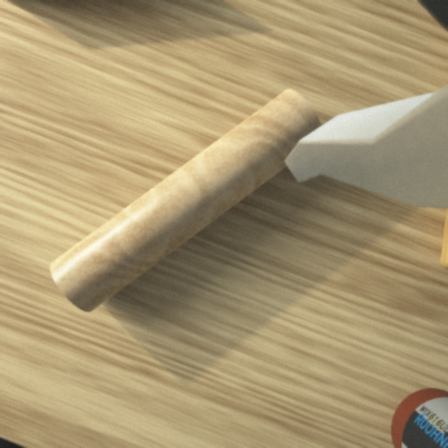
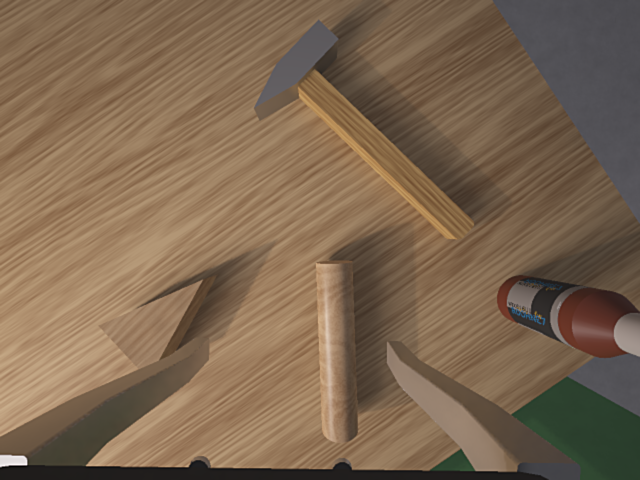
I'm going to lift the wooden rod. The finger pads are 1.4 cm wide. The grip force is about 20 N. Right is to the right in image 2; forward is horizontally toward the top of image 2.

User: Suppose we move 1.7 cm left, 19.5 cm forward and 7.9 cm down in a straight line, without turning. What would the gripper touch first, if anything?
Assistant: Nothing
